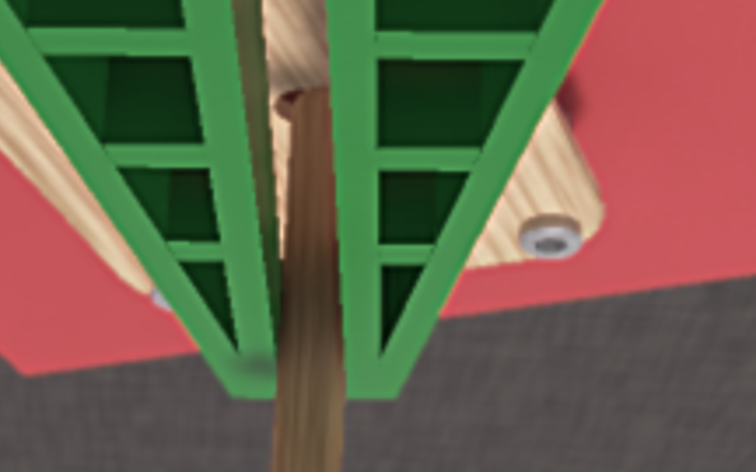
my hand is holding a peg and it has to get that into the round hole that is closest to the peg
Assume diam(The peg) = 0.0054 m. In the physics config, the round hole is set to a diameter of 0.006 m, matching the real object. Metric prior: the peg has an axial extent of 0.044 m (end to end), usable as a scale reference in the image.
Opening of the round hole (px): (308, 107)
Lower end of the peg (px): (323, 91)
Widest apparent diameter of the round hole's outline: 70 px
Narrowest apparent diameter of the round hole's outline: 37 px
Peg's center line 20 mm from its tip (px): (314, 301)
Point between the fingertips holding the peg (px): (315, 344)
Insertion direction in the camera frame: [0.01, -0.88, 0.47]
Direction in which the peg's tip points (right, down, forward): [0.02, -0.88, 0.47]

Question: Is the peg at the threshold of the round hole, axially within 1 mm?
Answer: Yes
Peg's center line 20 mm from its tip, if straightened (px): (316, 300)
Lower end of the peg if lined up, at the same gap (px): (308, 109)
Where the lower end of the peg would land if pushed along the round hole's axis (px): (323, 90)

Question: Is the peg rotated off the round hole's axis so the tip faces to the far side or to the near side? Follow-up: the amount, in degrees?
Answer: 0 degrees

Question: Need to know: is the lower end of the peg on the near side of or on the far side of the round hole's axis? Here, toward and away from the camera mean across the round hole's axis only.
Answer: Near side

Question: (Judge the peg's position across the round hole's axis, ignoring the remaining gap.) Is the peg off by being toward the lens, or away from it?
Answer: Toward the lens, 2.9 mm.

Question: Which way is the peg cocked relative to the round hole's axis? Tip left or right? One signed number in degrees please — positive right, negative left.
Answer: 1

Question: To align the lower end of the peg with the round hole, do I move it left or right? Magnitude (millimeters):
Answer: 1.2 mm left

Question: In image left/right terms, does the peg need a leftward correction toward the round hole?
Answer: Yes
